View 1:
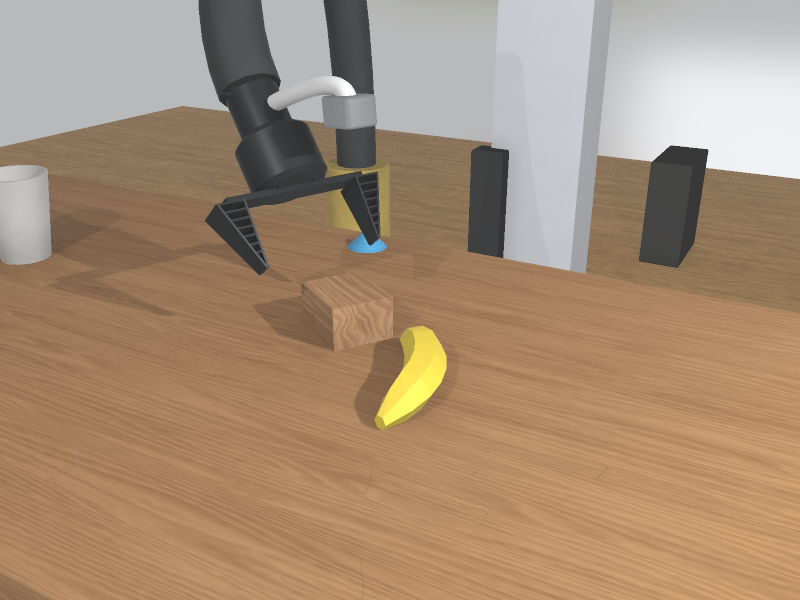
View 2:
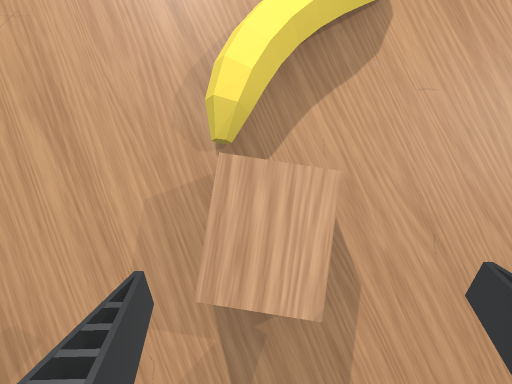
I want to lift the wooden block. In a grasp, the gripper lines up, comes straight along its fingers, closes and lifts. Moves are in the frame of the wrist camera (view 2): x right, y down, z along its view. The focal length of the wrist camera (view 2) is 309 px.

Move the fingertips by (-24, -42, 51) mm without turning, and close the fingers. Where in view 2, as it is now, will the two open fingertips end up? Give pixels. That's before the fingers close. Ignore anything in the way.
(137, 169) and (351, 164)

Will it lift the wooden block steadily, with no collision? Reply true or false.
true

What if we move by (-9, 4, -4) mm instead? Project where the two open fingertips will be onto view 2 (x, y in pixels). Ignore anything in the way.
(113, 304) and (452, 295)

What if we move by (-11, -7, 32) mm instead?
(148, 249) and (395, 242)

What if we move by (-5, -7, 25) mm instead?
(157, 250) and (417, 243)
